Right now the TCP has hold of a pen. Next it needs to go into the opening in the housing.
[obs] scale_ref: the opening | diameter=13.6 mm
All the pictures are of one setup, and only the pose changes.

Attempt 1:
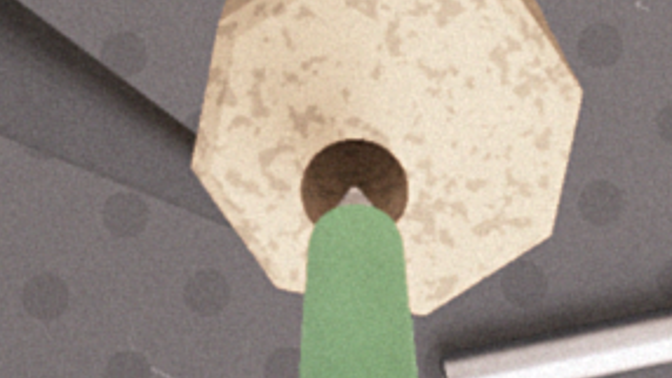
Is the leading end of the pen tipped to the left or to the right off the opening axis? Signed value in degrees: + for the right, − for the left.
0
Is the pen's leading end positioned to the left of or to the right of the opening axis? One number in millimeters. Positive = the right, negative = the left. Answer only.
0.0

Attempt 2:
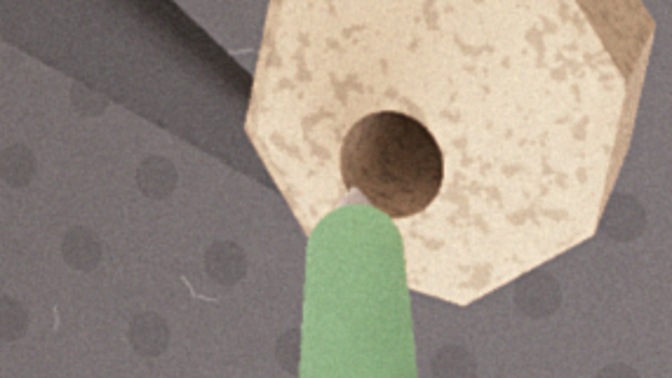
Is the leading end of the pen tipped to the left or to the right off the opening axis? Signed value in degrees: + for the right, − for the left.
-17
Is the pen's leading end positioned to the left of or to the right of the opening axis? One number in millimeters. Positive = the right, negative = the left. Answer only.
-4.1

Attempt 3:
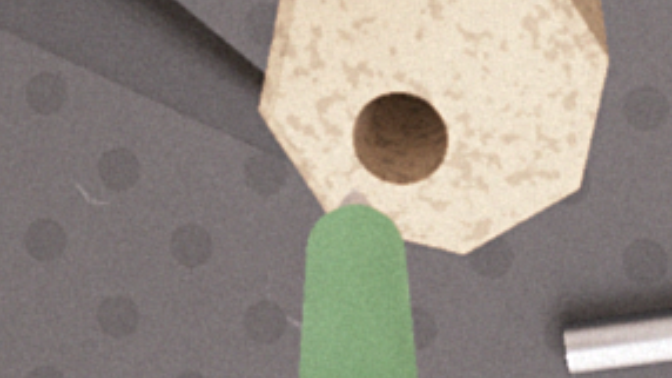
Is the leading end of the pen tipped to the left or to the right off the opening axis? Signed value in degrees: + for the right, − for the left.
-8
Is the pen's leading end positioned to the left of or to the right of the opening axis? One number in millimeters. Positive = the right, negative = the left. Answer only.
-3.6

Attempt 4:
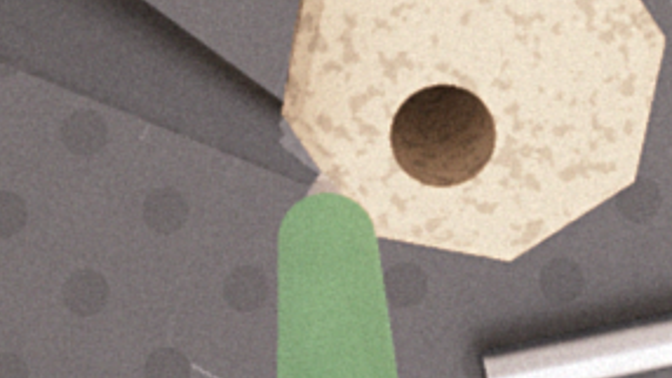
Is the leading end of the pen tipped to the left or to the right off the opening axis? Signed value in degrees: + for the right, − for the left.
-2
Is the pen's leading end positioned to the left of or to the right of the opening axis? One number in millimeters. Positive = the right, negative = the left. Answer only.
-15.4

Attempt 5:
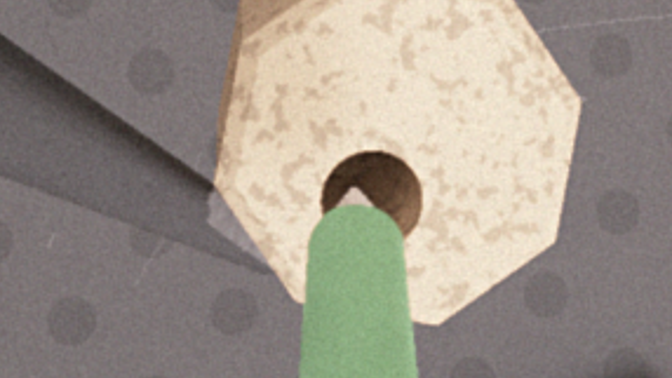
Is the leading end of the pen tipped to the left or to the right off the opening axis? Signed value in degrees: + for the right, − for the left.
+6
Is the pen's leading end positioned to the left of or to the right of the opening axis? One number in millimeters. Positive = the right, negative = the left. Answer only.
-1.7

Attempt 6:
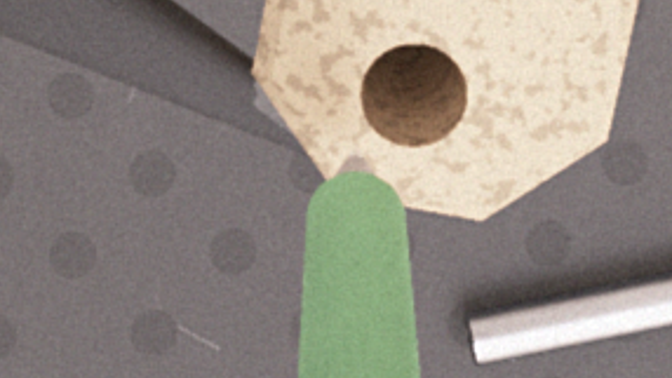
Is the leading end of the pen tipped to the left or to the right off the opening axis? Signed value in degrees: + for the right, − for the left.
0
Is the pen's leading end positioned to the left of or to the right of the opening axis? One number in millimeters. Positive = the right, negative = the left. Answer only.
-7.9

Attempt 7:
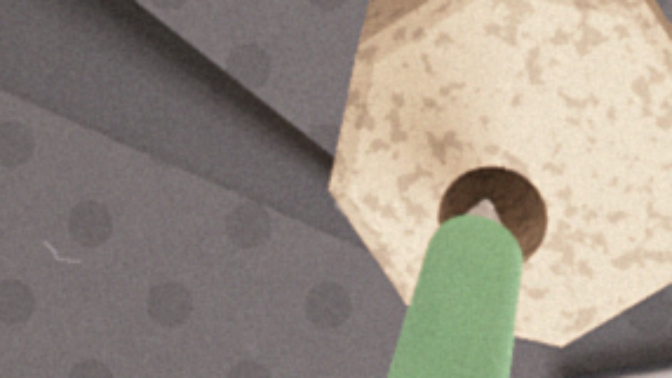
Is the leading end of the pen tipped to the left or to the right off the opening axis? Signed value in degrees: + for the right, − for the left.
+6
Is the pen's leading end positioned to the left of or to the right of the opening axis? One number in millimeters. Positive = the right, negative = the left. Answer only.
-0.7

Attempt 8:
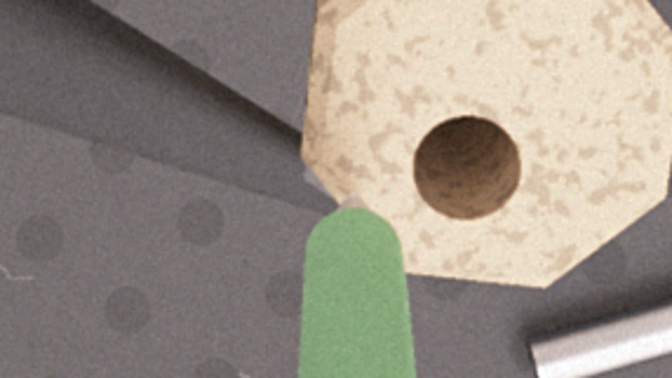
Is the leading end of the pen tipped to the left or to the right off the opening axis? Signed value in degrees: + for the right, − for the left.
0
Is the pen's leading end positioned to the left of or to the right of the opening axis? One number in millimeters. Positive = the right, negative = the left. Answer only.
-14.4
